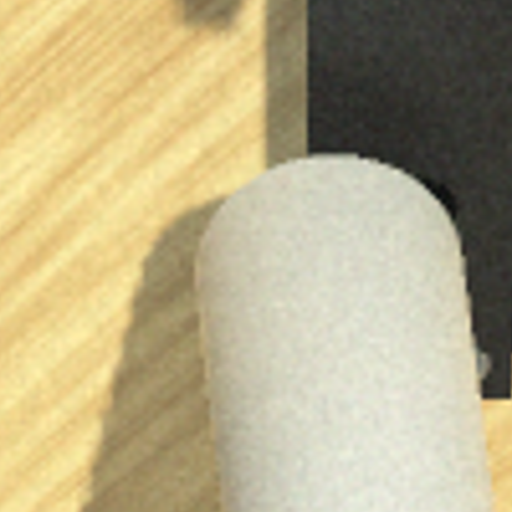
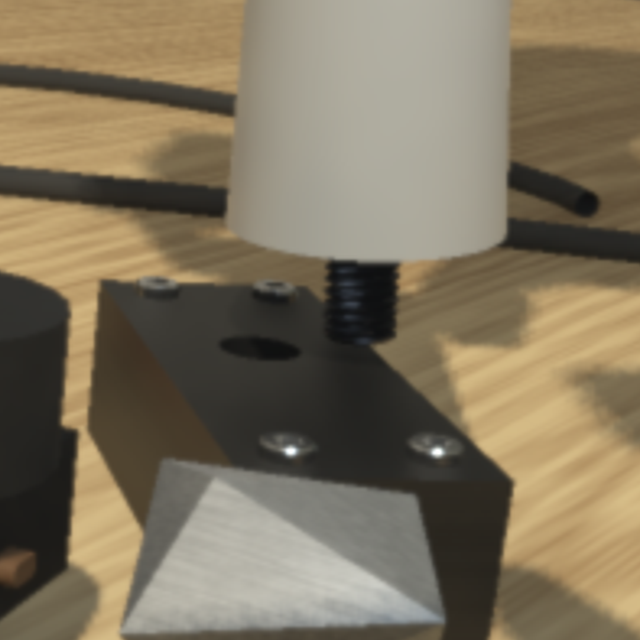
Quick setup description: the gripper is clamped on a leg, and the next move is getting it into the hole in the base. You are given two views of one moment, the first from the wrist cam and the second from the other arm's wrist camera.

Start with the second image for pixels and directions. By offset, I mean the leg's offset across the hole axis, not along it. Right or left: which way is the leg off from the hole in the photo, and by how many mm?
Right, 10 mm
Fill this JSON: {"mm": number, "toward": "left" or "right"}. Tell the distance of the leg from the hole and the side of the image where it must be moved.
{"mm": 10, "toward": "left"}
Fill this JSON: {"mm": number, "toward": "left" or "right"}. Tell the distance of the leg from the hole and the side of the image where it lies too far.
{"mm": 10, "toward": "right"}
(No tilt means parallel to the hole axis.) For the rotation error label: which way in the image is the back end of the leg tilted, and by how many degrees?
Left, 4°
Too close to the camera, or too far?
Too far.
